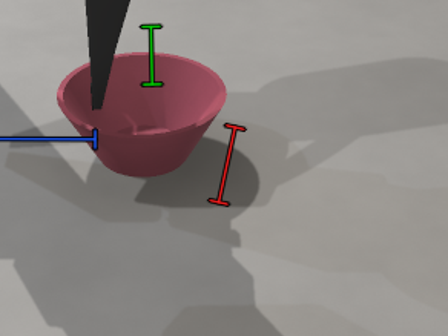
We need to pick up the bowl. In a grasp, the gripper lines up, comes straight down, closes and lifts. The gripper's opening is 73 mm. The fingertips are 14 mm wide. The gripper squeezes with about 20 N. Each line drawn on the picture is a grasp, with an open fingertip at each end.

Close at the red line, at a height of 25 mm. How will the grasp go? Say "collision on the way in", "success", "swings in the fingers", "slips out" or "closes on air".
collision on the way in
